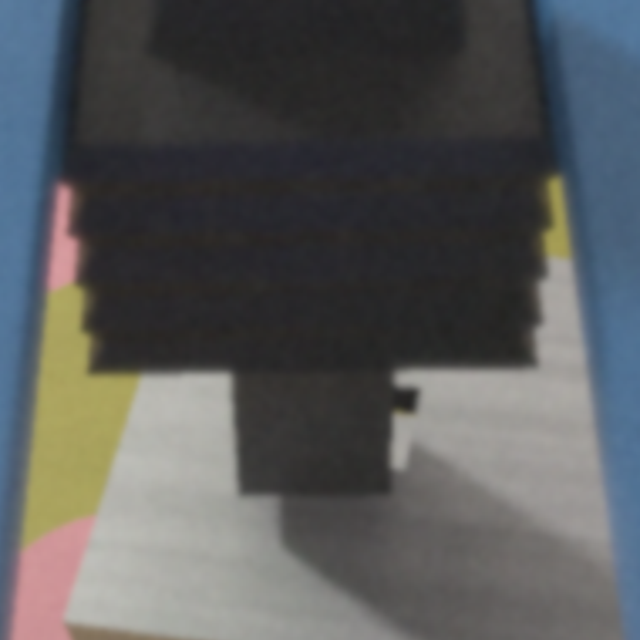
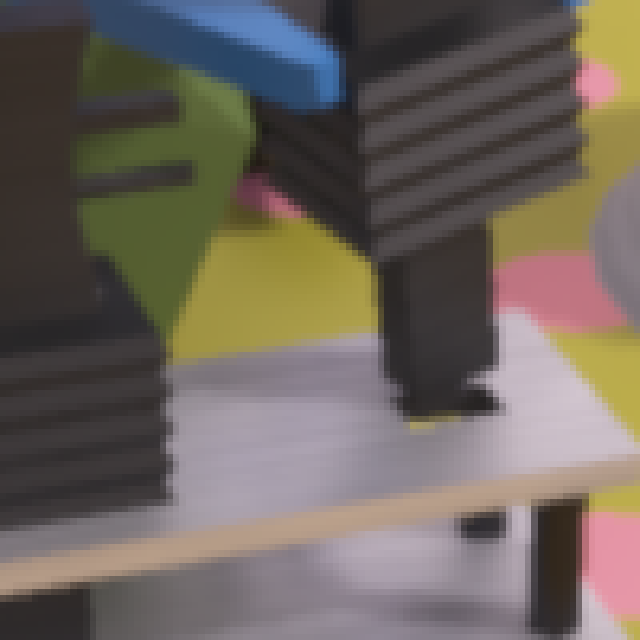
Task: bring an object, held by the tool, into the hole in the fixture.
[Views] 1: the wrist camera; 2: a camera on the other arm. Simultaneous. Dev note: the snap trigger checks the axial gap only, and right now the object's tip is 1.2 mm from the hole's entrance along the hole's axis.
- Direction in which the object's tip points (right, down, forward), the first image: [0.03, 0.72, 0.69]
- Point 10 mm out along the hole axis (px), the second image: (450, 302)
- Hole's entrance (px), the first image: (339, 419)
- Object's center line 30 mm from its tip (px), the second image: (416, 68)
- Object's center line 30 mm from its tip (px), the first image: (307, 94)
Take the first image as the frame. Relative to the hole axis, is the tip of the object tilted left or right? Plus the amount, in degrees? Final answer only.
Left, 7.3 degrees
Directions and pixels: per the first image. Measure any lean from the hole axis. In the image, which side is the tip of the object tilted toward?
Left
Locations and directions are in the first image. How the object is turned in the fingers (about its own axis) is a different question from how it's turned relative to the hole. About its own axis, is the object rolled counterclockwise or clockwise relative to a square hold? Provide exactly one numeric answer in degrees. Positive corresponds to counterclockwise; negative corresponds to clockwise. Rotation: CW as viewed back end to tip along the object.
0.0
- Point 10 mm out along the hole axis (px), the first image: (317, 319)
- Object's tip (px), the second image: (441, 373)
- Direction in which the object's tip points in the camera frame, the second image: [0.10, 0.75, 0.66]
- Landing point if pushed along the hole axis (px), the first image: (316, 469)
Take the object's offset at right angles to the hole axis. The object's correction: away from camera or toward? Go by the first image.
Away from the camera.
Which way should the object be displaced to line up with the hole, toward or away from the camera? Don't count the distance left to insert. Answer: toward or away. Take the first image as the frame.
away
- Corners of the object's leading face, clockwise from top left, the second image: (385, 377), (464, 344), (497, 369), (418, 403)
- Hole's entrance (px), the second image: (448, 404)
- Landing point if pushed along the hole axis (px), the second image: (441, 385)
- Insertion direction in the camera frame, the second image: [0.01, 0.81, 0.59]
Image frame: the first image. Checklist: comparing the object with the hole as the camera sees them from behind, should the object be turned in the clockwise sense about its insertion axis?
Yes
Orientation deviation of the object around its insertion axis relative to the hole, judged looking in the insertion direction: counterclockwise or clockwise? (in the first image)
counterclockwise
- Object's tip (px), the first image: (313, 458)
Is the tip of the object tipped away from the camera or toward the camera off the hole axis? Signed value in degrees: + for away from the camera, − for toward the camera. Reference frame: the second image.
+5.3
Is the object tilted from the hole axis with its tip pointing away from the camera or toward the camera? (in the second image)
Away
